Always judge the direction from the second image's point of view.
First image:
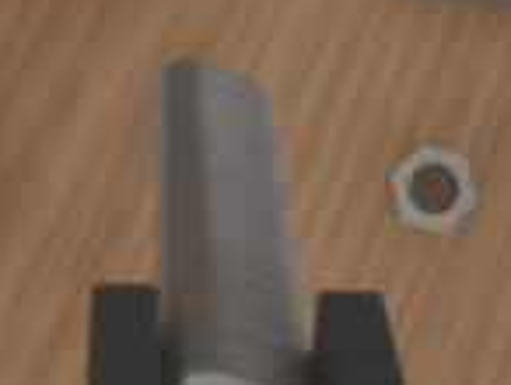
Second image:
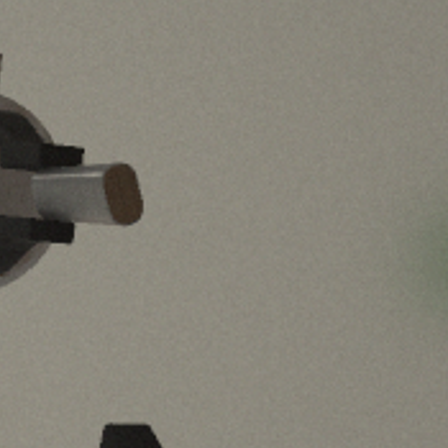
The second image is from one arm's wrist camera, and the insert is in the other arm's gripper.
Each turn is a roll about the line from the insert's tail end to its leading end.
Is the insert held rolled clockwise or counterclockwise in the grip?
Counterclockwise
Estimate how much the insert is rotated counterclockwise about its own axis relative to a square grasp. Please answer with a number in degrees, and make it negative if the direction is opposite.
+21
